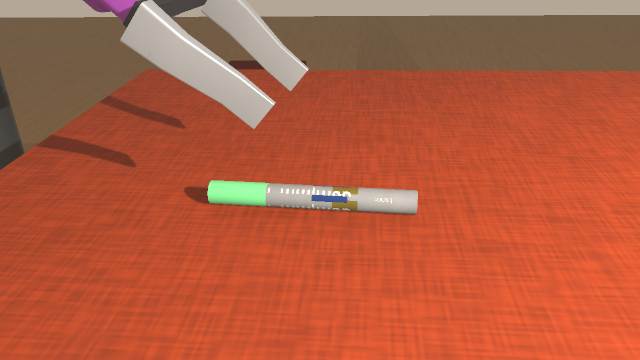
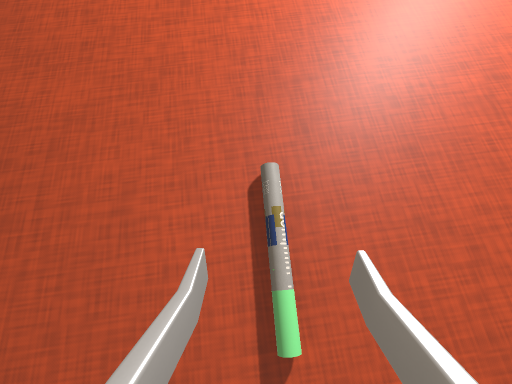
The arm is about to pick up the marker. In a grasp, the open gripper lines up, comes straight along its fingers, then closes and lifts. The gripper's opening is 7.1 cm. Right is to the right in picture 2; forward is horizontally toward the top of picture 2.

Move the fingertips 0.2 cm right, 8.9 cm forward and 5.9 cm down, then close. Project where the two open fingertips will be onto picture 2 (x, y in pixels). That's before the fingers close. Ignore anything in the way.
(230, 159) and (314, 160)

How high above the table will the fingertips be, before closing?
1.7 cm

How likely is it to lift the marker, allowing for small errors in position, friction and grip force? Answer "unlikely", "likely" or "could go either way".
could go either way
